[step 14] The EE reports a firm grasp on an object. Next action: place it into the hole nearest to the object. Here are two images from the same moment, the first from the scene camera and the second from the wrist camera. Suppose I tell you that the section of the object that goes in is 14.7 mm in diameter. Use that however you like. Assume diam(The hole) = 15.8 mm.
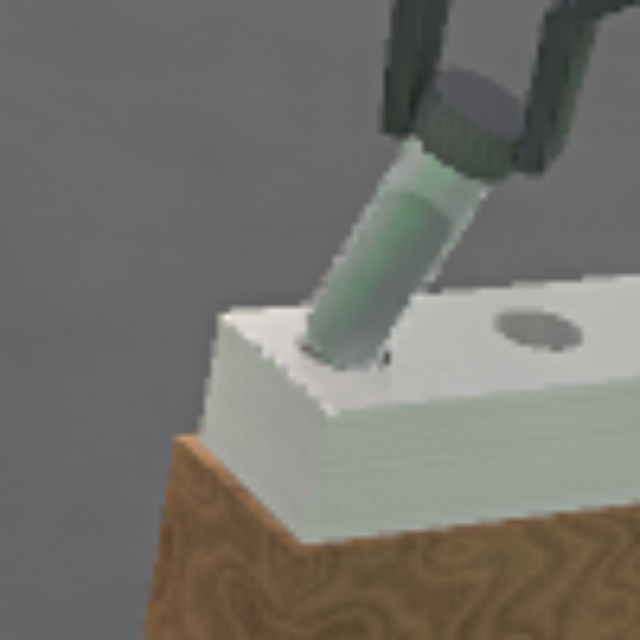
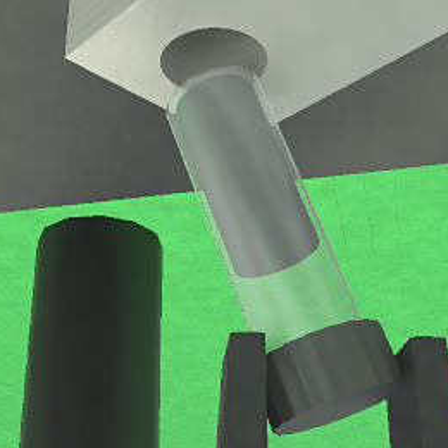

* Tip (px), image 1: (337, 344)
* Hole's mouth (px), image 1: (344, 348)
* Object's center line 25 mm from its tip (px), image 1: (409, 228)
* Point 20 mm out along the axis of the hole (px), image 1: (364, 238)
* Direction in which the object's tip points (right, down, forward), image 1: [-0.43, 0.79, 0.43]
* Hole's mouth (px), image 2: (213, 62)
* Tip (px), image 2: (210, 93)
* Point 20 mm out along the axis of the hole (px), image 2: (213, 182)
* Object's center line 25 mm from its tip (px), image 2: (269, 237)
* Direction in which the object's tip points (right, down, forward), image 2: [-0.31, -0.88, 0.36]
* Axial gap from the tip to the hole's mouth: 2 mm
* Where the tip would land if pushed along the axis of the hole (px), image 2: (210, 80)
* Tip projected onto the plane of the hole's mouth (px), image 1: (334, 357)

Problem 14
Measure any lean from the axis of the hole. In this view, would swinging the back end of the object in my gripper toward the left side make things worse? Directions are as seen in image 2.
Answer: No

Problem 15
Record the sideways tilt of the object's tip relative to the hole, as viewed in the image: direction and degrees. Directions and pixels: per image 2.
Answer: Left, 19°

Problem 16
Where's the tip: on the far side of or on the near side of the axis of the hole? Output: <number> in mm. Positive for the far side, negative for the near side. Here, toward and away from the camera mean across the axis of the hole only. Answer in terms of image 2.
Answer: 4

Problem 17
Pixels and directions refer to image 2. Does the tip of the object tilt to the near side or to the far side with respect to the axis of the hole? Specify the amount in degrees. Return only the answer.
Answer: 2° to the near side

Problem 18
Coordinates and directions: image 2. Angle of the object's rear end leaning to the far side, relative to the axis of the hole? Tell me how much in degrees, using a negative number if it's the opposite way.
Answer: 2
